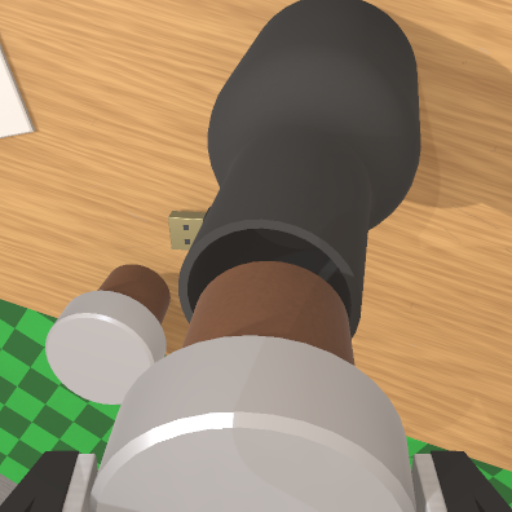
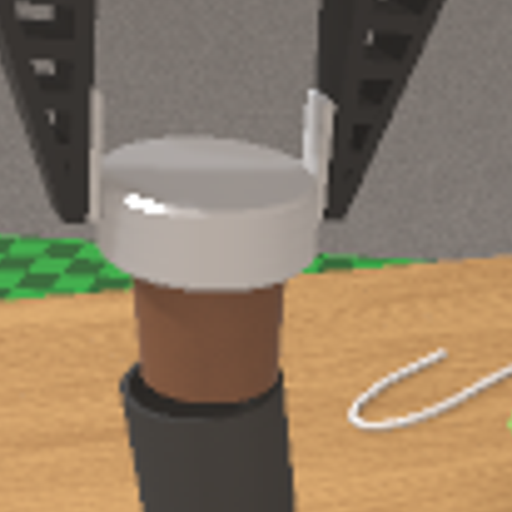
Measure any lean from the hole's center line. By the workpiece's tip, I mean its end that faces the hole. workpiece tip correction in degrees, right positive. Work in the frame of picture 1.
6.0
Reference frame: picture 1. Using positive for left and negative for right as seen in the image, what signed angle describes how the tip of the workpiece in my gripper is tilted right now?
6.0°
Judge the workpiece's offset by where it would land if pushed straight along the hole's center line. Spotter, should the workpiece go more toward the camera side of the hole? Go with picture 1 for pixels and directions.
Yes
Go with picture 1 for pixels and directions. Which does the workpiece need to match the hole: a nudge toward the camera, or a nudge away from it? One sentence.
It needs a nudge toward the camera.
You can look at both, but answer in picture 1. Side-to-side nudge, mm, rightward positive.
-2 mm
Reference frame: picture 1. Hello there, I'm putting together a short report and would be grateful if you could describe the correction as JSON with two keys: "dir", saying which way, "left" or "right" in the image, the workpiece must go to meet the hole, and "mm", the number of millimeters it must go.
{"dir": "left", "mm": 2}
